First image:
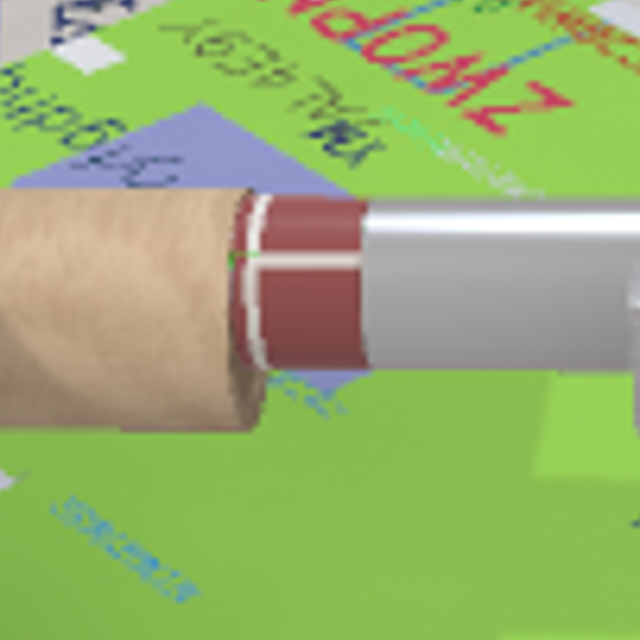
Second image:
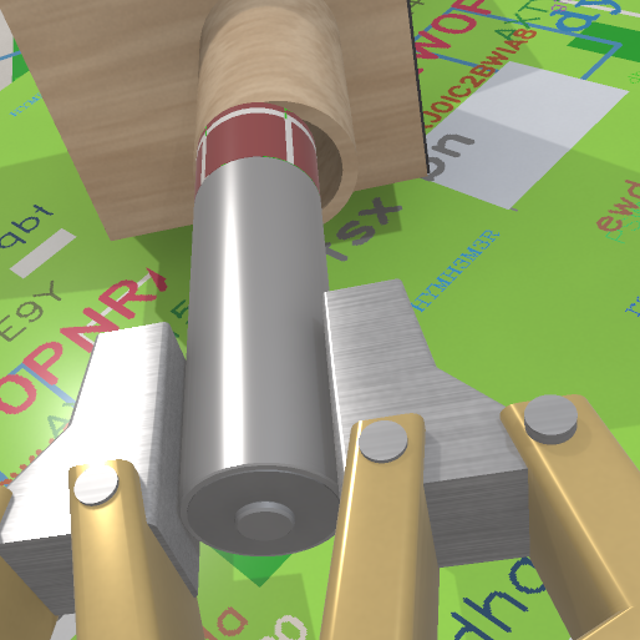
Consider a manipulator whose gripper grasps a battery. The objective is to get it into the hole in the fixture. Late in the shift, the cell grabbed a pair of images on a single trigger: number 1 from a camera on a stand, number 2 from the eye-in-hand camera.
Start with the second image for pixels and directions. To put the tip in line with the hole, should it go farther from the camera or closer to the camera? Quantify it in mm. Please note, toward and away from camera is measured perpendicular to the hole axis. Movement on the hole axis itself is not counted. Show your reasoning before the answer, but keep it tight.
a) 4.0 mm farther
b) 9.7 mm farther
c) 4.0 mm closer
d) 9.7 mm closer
The second image: tip at [256, 153], hole at [275, 174]
The first image: tip at [244, 282], hole at [250, 310]
Let g be the gap along the axis, d the offset away from the second image's camera, and s the offset to the right in the second image
s ≈ -2.9 mm
In the second image it looks -3.2 mm out along the axis: 0.59 g + 0.81 d + 0.01 s = -3.2
In the first image it looks -0.6 mm out along the axis: 0.98 g + 0.06 d + 0.17 s = -0.6
Solving: g = 0.1 mm, d = -4.0 mm
=> a

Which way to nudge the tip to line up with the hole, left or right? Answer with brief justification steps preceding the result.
Tip at [256, 153], hole at [275, 174]
Gap along the axis ≈ 0.2 mm
Pushed straight in, it lands at [256, 153]
Its miss has a component of 18.4 px left
Scale that way ≈ 6.43 px/mm
Offset = 18.4 / 6.43 = 2.9 mm
=> Right

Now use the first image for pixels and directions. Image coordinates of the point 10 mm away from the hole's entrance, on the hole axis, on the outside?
[344, 310]

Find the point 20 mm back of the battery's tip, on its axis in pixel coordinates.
[434, 283]

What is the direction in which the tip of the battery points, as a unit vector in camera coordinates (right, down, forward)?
[-1.00, -0.01, 0.08]

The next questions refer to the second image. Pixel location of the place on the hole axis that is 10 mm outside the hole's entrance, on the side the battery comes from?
[277, 214]

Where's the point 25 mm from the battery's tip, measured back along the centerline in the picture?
[258, 263]

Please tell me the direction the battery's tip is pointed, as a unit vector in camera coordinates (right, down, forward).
[0.00, -0.76, 0.65]

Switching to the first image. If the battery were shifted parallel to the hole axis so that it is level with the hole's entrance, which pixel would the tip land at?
[242, 282]
